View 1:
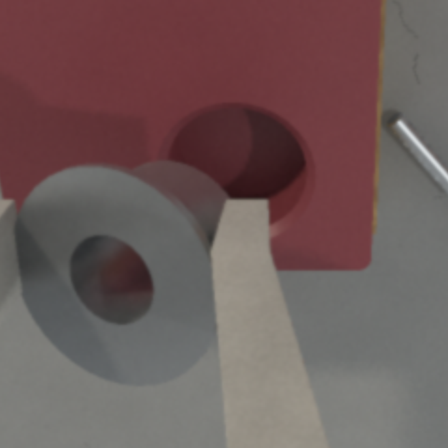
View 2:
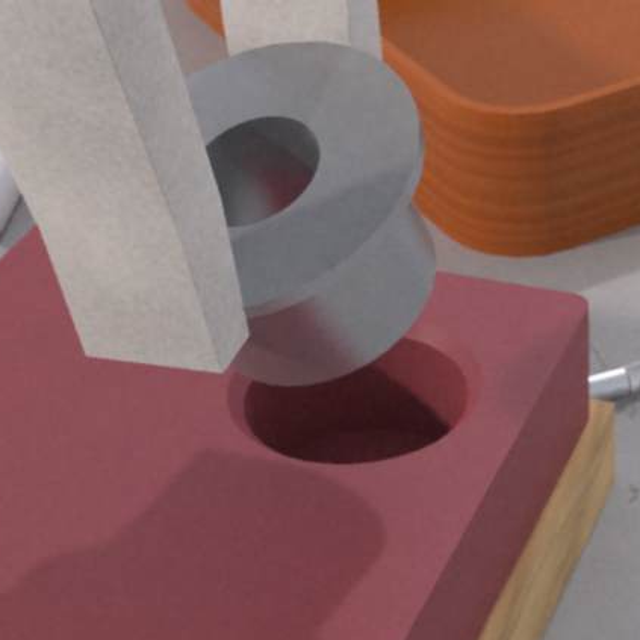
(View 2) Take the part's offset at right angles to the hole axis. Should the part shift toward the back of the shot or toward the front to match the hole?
Toward the back

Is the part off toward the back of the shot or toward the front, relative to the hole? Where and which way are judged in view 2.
Toward the front

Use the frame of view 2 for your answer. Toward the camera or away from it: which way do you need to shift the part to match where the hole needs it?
Away

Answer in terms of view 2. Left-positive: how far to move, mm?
-3.1 mm

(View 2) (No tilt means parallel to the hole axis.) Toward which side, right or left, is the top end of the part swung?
left

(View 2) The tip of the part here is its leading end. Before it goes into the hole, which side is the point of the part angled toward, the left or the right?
It's angled toward the right.

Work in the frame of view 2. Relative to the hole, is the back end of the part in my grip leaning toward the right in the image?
No

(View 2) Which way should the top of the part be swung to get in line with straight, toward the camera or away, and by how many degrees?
Away from the camera, 15.4°

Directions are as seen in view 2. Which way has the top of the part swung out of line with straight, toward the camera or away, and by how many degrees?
Toward the camera, 15.4°
